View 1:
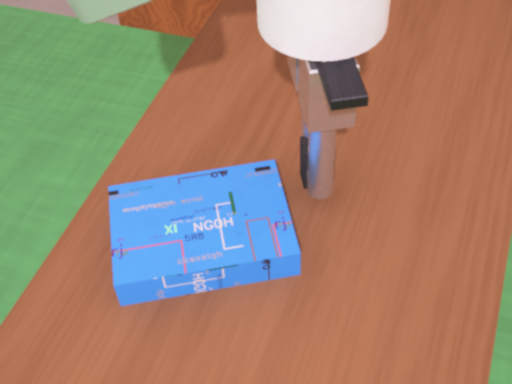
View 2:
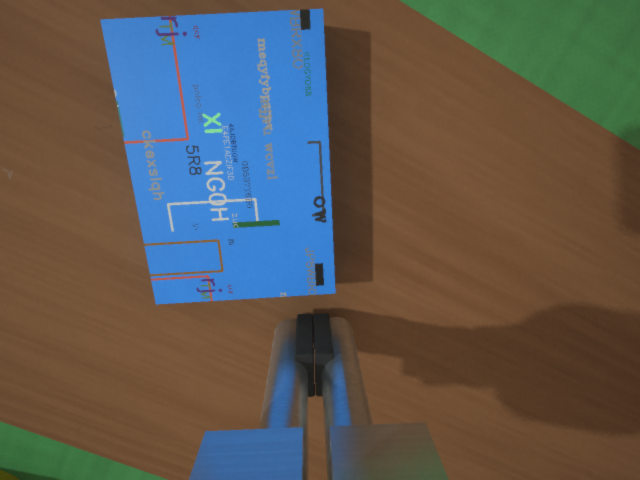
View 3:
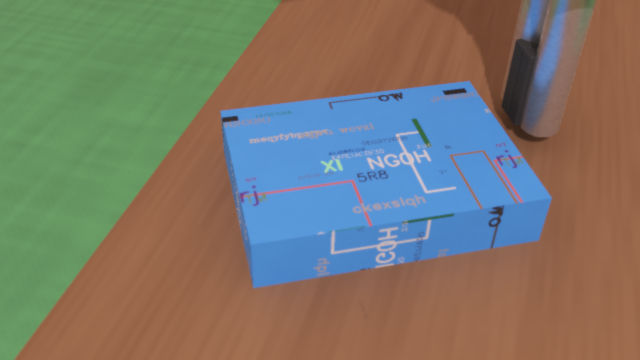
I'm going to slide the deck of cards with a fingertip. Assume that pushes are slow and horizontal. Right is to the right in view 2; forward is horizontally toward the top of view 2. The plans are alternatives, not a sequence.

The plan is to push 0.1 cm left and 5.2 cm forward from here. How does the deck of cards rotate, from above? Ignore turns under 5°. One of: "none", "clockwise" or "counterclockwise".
counterclockwise

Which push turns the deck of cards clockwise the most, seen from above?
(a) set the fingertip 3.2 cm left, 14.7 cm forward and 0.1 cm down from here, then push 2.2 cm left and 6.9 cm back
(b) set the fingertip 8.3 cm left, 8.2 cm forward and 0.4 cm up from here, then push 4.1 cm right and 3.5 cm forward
(b)

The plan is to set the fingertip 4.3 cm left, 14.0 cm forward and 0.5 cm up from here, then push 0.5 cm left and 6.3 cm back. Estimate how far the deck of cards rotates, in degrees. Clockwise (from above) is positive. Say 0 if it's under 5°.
-18

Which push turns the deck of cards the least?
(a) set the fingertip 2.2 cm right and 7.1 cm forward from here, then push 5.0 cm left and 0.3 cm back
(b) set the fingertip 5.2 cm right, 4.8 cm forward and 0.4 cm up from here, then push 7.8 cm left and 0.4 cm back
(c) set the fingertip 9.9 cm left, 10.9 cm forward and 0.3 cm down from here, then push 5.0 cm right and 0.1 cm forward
(a)

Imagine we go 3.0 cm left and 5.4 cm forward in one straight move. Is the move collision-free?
No.

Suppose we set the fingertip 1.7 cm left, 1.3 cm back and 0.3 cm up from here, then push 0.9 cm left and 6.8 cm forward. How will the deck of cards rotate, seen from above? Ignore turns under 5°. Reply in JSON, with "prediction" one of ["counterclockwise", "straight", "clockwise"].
{"prediction": "straight"}
